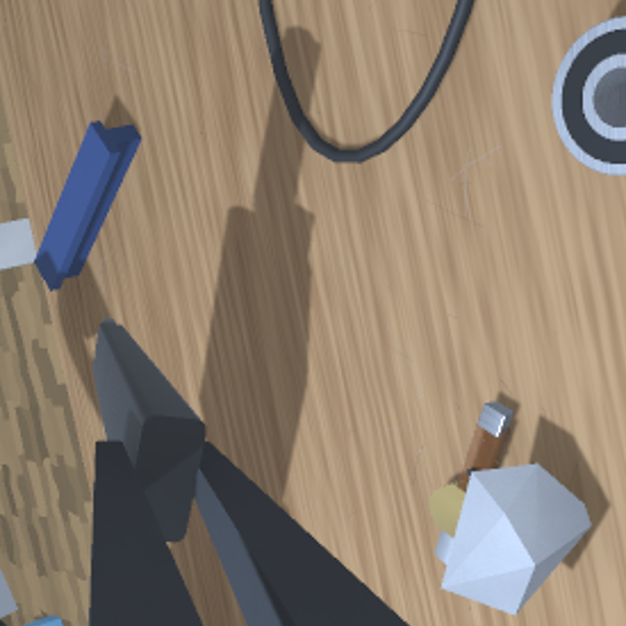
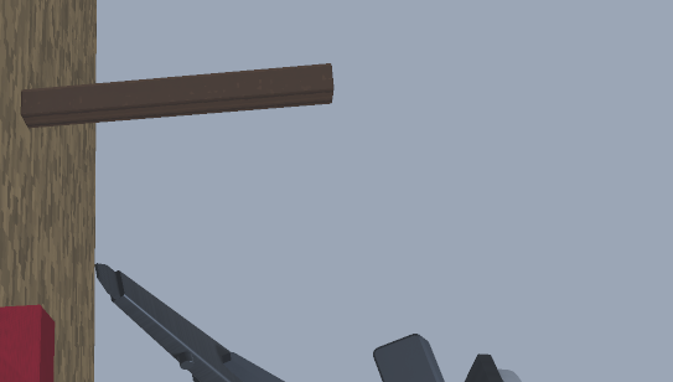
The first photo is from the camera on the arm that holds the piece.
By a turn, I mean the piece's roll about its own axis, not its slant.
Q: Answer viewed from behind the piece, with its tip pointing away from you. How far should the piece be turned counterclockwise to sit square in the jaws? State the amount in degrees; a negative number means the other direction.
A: 7
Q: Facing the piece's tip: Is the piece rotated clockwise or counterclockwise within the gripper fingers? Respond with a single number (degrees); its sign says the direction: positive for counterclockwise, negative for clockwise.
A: 7
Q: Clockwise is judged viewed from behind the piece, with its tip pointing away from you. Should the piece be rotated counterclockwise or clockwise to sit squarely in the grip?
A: Counterclockwise
